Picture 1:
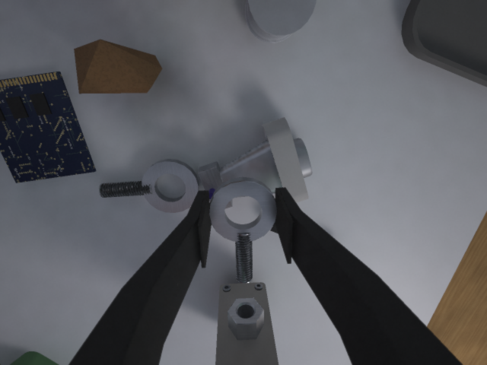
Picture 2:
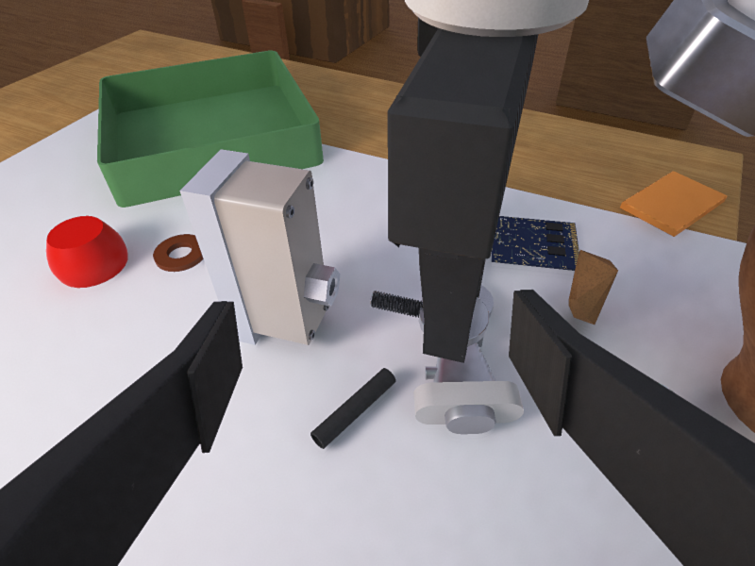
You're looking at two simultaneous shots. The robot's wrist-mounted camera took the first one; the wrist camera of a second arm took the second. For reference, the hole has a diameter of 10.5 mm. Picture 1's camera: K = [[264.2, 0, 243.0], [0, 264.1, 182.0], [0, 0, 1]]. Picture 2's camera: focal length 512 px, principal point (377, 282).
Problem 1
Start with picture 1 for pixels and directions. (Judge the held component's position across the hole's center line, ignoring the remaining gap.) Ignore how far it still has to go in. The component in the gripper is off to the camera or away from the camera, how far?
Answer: Away from the camera, 2.9 mm.

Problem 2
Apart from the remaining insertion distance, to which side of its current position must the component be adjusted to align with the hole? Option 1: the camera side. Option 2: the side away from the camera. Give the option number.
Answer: 1

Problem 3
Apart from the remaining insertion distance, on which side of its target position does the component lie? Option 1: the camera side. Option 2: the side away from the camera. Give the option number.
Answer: 2
